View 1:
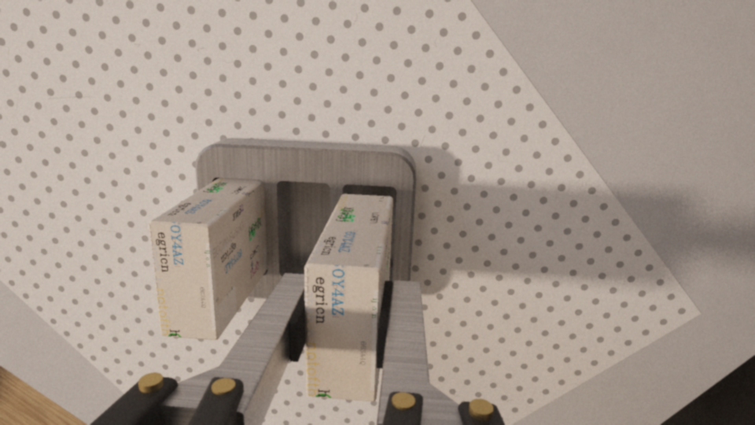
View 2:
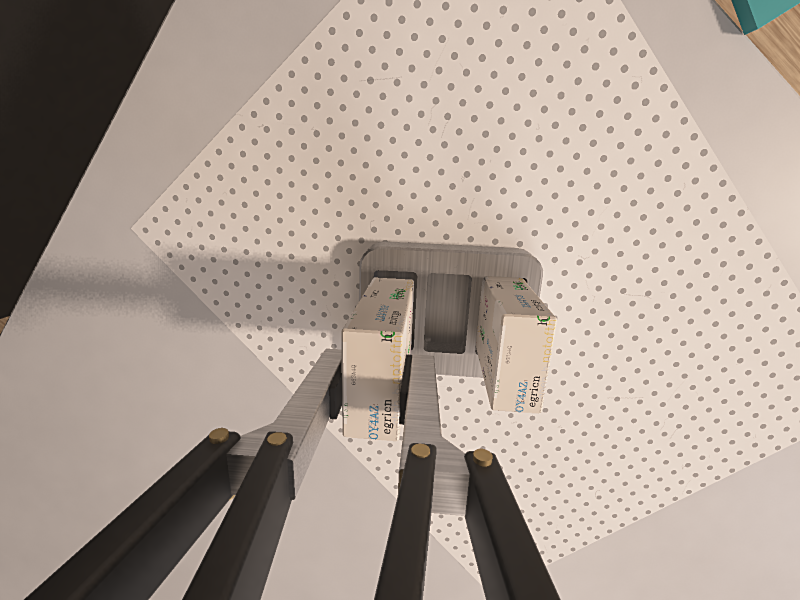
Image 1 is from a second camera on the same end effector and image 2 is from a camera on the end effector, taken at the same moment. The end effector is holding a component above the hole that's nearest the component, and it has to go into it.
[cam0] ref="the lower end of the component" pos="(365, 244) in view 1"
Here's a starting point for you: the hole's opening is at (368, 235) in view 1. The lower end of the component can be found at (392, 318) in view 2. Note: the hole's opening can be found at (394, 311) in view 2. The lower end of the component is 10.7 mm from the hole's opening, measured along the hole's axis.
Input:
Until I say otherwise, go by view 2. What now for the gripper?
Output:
It's lined up and straight, so push it straight in.
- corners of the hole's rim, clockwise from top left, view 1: (342, 184), (396, 186), (392, 284), (341, 280)
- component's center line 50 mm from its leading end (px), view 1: (350, 302)
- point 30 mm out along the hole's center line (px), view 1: (360, 263)
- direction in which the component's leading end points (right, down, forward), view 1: [0.07, -0.31, 0.95]
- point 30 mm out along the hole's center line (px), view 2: (388, 332)
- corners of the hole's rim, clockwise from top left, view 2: (373, 269), (417, 272), (413, 350), (372, 348)
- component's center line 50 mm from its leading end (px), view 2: (379, 362)
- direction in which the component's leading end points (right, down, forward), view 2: [0.09, -0.30, 0.95]
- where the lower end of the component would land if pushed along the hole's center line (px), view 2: (394, 311)
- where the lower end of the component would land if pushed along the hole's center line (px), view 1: (368, 235)
